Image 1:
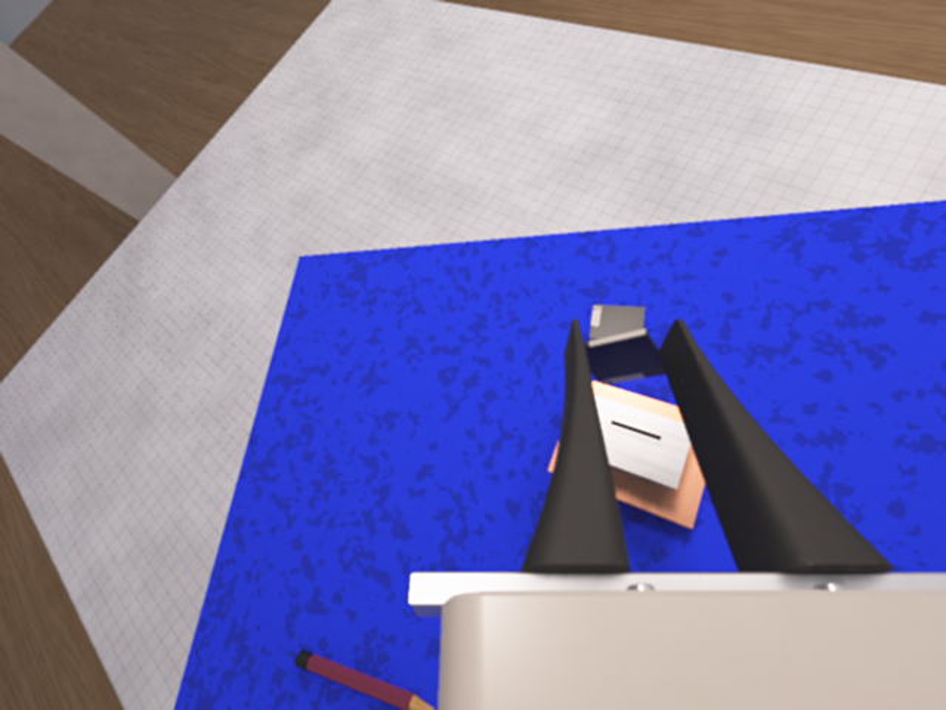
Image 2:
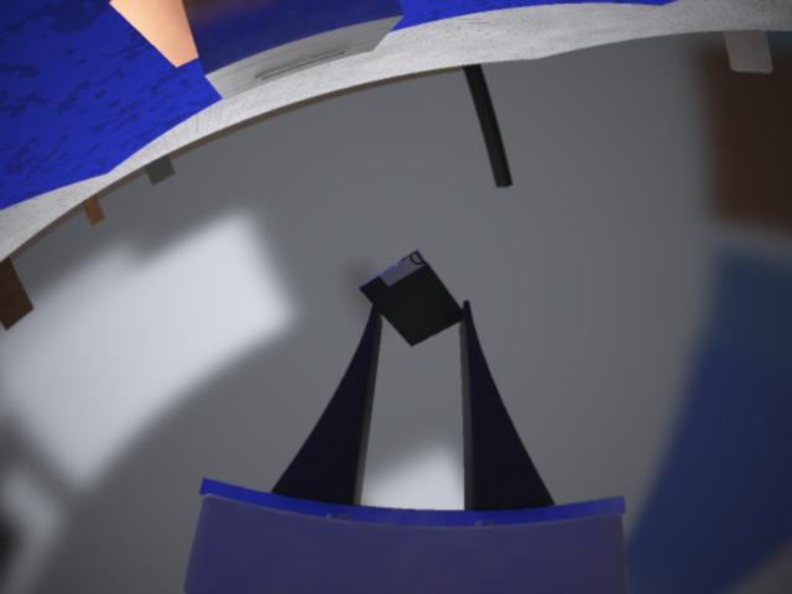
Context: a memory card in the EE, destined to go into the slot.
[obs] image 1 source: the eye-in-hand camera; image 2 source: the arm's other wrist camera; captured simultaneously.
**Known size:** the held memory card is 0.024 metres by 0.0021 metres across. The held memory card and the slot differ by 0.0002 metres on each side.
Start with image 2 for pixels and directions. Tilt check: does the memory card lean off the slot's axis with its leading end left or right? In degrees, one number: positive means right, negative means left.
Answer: -18
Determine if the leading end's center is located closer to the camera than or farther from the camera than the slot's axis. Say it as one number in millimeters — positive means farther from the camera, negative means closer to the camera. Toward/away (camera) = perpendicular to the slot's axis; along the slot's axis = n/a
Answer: 6
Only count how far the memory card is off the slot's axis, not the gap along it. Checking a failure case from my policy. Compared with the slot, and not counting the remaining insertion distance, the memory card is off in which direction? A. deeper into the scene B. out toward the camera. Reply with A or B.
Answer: A
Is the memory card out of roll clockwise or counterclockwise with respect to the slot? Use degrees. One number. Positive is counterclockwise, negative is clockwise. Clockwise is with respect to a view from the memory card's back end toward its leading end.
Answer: 23
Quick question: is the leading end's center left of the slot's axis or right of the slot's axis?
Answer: right
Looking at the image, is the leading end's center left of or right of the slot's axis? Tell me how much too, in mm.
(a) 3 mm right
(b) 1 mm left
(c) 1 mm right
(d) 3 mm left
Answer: a
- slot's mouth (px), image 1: [635, 430]
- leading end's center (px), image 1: [636, 377]
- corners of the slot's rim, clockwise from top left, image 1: [611, 419], [662, 436], [660, 441], [610, 424]
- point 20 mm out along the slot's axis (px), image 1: [637, 421]
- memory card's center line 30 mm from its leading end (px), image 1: [607, 342]
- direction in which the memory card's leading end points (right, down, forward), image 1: [0.57, 0.39, 0.72]
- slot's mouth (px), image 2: [303, 64]
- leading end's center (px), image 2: [387, 269]
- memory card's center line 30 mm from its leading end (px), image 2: [435, 328]
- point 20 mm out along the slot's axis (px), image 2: [325, 127]
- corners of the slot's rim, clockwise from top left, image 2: [261, 78], [345, 51], [343, 53], [262, 80]
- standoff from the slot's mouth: 69 mm
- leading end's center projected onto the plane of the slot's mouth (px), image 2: [314, 65]
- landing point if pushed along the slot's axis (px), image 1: [630, 418]
